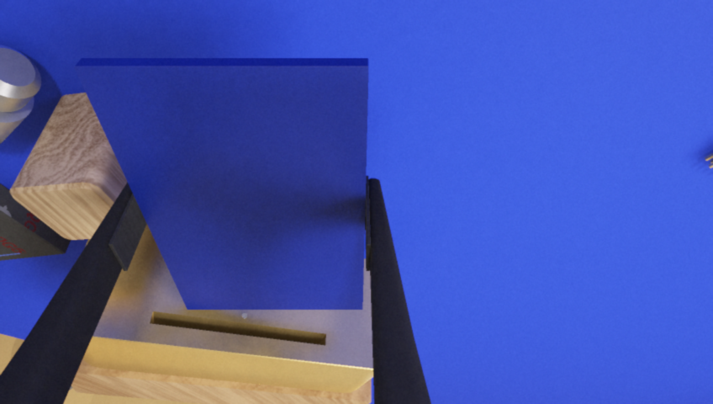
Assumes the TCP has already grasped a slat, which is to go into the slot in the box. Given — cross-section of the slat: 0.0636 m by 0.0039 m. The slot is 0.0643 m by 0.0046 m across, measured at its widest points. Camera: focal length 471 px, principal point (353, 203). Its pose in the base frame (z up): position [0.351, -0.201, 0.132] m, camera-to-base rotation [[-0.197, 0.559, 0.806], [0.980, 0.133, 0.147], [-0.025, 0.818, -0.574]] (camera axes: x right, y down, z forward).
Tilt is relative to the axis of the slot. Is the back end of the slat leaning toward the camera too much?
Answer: No
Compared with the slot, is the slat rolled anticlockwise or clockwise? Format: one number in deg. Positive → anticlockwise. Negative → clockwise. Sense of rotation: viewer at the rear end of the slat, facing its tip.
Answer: 0
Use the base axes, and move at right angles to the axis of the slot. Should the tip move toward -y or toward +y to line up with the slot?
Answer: -y
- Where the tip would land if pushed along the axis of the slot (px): (270, 316)
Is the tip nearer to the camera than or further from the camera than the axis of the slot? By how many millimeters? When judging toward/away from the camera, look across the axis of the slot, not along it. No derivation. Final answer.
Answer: 8 mm further
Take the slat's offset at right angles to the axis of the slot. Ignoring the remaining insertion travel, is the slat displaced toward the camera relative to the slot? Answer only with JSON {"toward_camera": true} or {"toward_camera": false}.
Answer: {"toward_camera": false}
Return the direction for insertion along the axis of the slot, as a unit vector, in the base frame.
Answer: [0.99, -0.10, 0.00]
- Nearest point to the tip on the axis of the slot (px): (245, 318)
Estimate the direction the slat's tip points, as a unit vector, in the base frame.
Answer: [0.97, 0.20, 0.16]
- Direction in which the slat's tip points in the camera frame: [0.00, 0.70, 0.71]
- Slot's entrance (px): (242, 328)
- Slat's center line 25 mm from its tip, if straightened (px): (288, 276)
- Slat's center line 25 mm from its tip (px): (266, 263)
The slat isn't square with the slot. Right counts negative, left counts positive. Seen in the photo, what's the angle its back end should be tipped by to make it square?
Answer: -19°
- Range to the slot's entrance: 18.6 cm
